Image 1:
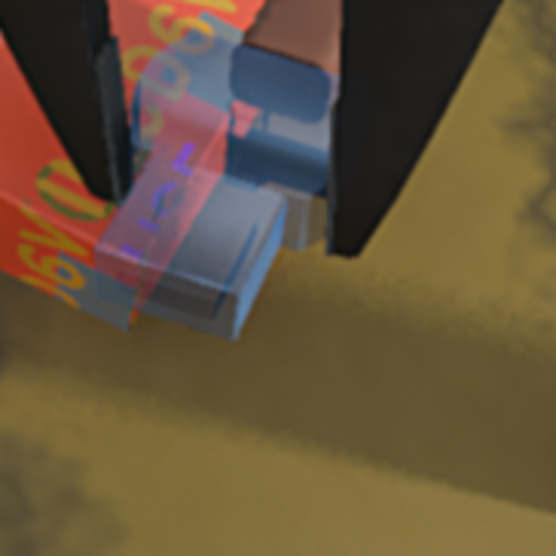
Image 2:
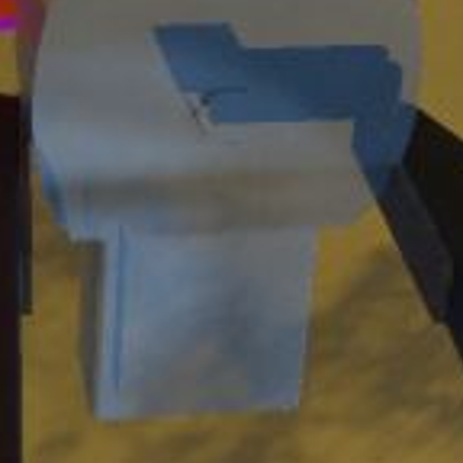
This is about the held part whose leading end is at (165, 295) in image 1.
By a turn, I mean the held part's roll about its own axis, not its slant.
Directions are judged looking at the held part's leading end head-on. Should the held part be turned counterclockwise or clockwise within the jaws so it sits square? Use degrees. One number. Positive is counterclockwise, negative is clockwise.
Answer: +6
